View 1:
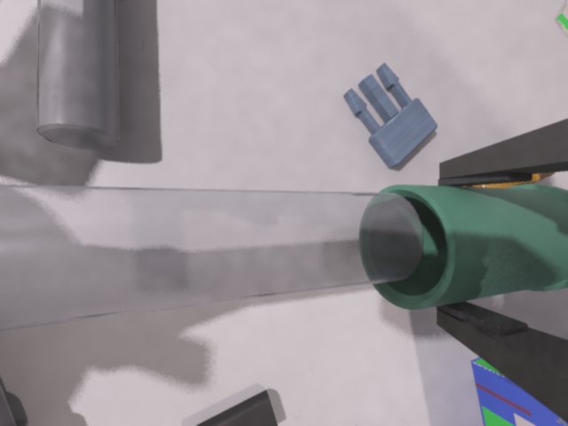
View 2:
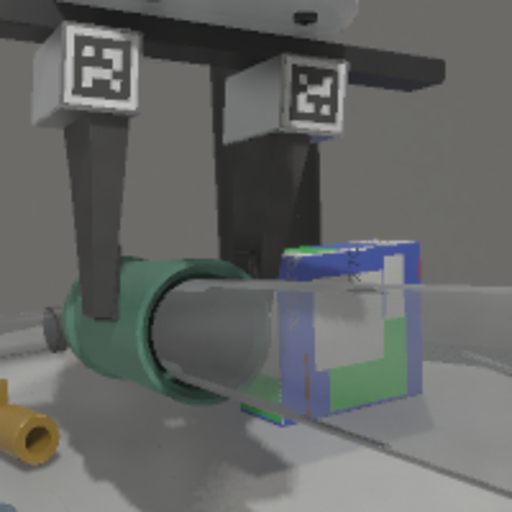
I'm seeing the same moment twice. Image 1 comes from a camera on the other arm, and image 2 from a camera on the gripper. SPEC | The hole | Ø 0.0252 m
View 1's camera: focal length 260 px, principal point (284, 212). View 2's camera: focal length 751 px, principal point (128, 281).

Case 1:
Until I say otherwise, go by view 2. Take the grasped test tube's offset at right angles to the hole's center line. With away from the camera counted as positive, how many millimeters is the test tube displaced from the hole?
-2.6 mm
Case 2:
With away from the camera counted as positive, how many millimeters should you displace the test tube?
2.6 mm
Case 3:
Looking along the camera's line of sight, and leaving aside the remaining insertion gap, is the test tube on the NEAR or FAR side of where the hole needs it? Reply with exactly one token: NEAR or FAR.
NEAR
